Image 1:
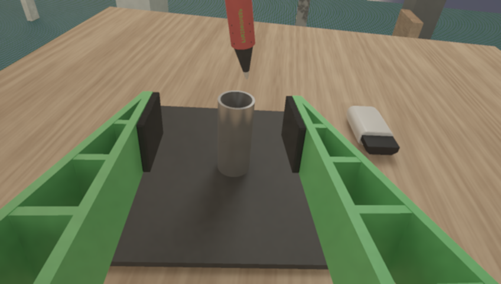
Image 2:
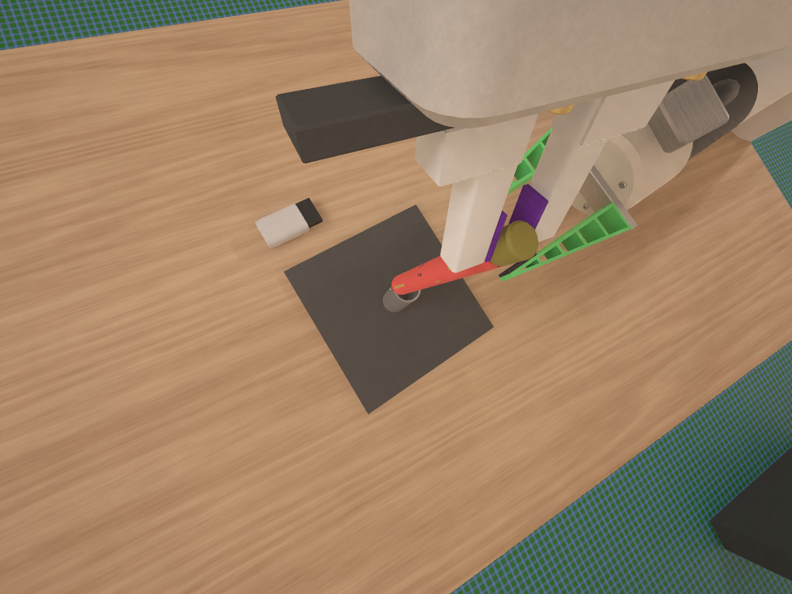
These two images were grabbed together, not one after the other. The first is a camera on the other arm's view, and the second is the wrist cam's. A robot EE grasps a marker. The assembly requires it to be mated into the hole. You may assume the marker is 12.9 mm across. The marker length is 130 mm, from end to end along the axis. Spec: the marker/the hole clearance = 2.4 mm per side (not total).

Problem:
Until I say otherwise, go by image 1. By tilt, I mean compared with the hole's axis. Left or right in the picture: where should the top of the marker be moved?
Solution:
Right
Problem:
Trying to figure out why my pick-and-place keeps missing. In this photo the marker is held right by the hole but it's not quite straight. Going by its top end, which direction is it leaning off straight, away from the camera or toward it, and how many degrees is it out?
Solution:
Toward the camera, 4°
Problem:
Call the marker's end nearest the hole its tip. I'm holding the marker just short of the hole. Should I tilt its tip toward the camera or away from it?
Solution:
Toward the camera.
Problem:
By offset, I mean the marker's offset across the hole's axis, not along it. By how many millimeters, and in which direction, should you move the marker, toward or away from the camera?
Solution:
12.8 mm toward the camera
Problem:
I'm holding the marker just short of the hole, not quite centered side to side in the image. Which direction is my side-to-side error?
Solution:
Rightward.
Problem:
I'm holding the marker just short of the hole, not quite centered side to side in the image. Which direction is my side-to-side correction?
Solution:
Leftward.
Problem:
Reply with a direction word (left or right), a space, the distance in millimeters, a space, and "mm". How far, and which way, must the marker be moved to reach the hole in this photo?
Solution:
left 5.2 mm
